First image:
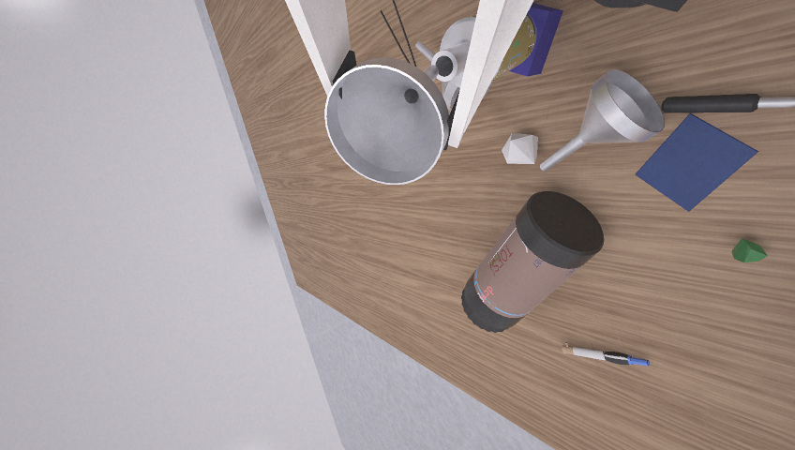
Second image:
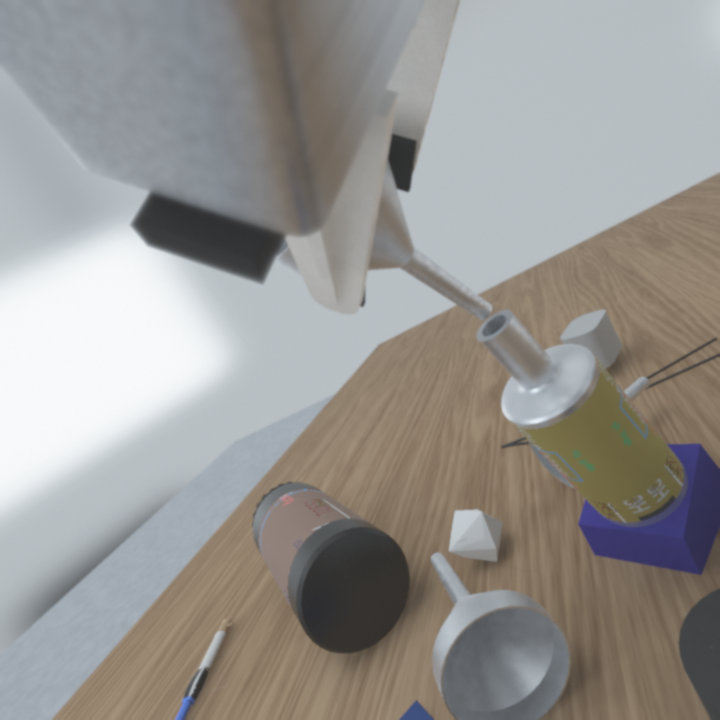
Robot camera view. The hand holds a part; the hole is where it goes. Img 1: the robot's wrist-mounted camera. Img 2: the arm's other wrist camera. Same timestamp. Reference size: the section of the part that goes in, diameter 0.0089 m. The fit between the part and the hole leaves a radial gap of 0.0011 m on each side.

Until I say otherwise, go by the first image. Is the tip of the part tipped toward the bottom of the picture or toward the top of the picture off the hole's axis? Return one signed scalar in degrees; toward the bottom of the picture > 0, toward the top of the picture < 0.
-9

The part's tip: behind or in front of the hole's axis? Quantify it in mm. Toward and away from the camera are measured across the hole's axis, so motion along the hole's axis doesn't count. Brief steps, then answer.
The first image: tip at [432, 71], hole at [444, 66]
The second image: tip at [485, 312], hole at [494, 325]
Let g be the gap along the axis, d the offset away from the first image's camera, and s the offset downward in the first image
s ≈ 0.1 mm
In the first image it looks 6.9 mm out along the axis: 0.48 g + 0.88 d = 6.9
In the second image it looks 6.3 mm out along the axis: 0.89 g + 0.44 d + 0.08 s = 6.3
Solving: g = 4.4 mm, d = 5.5 mm
=> Behind, 5.5 mm

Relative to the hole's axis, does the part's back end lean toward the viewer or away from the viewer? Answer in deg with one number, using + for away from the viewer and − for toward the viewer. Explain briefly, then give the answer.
Tip at [432, 71]
50 mm back along its center line: [405, 103]
If it were straight, that would be at [382, 93]
The difference has a component of 16.4 px toward the viewer
At about 1.72 px/mm, that's 16.4 / 1.72 = 9.5 mm
Its back end leans asin(9.5 / 50) = 11° that way, so its tip points away from the viewer
=> -11
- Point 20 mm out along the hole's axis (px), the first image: [426, 73]
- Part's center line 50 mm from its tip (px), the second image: [386, 243]
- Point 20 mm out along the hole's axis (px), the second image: [461, 289]
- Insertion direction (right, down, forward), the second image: [0.69, 0.64, 0.33]
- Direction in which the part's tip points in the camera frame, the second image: [0.80, 0.44, 0.41]
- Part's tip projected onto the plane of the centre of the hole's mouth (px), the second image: [491, 319]
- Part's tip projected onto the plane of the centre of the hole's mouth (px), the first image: [436, 69]

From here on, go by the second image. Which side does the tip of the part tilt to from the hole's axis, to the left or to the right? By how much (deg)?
Right, 11°

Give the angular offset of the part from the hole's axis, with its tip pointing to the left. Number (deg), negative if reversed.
-11
